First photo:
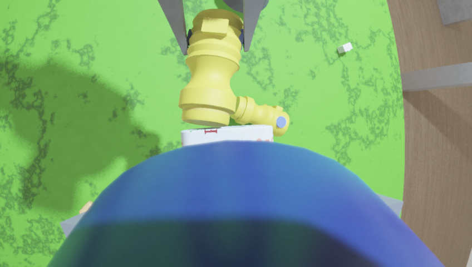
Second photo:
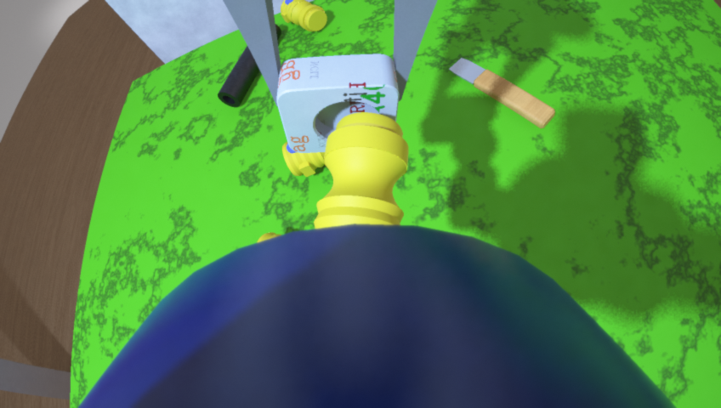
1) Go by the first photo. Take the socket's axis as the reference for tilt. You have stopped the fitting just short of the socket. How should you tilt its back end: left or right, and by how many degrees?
Left, 10°
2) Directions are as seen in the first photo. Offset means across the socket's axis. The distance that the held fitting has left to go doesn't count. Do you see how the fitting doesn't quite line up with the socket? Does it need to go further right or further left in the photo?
It needs to go further right.
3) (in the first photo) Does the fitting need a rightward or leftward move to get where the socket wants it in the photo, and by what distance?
Rightward, 9.3 mm
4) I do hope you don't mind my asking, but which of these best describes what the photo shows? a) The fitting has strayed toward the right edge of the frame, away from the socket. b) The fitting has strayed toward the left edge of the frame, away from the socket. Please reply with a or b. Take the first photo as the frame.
b
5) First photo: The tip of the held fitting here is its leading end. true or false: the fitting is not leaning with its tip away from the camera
true
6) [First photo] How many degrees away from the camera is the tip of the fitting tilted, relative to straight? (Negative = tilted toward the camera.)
-8°
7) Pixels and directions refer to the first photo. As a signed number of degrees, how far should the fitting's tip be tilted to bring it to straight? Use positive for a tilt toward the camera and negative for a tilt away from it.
-8°
